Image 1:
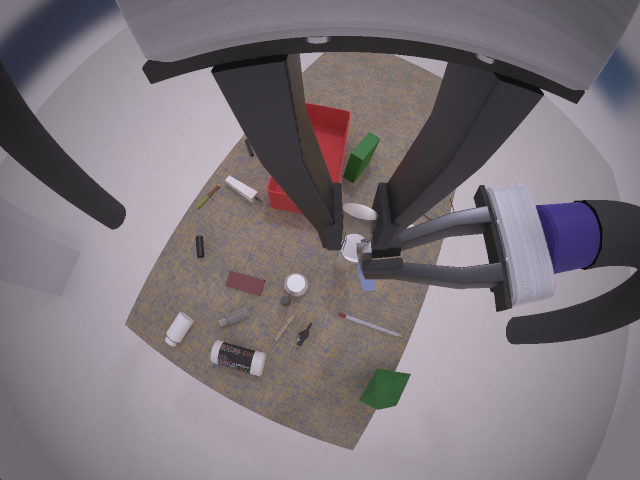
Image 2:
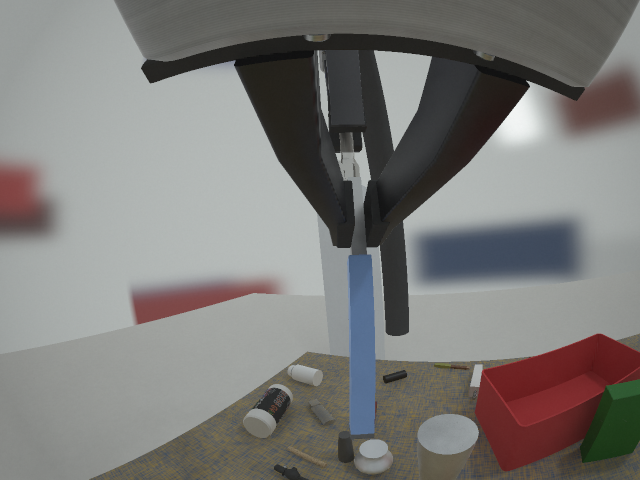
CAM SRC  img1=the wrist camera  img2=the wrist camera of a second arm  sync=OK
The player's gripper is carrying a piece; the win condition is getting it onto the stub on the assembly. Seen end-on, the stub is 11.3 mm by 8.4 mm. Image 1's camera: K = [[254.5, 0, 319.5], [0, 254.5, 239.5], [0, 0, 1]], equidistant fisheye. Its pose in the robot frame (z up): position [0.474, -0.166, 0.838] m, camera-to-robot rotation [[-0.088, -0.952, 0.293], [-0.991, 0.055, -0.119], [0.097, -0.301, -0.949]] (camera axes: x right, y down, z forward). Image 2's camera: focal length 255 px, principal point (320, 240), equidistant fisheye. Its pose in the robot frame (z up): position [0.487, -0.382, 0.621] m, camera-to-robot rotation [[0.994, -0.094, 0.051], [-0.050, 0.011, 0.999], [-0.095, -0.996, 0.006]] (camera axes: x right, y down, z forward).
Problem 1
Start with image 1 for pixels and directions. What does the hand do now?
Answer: Swing the piece's tail end 9.2° left, pivoting on its leading end. Twist it 19.5° counterclockwise, as seen from its tail end. Move the piece 9 mm right and 1 mm to the far side. Then guide it straight on.

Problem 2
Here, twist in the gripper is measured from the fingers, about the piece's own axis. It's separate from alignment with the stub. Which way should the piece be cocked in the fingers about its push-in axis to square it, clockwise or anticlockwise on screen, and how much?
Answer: anticlockwise, 19.5°
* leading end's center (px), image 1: (352, 249)
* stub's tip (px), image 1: (363, 247)
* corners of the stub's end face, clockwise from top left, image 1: (356, 243), (370, 241), (371, 252), (356, 253)
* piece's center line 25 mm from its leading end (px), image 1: (354, 237)
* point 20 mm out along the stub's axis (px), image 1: (362, 237)
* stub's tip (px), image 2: (353, 181)
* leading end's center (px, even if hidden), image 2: (349, 184)
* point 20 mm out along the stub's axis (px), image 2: (351, 156)
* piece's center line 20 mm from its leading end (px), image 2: (348, 158)
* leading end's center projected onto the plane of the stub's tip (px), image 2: (349, 187)
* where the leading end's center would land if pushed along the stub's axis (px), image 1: (352, 251)

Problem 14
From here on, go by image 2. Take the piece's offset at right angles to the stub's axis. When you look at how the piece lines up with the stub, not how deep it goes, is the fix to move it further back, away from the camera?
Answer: No

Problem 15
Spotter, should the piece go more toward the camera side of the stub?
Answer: Yes
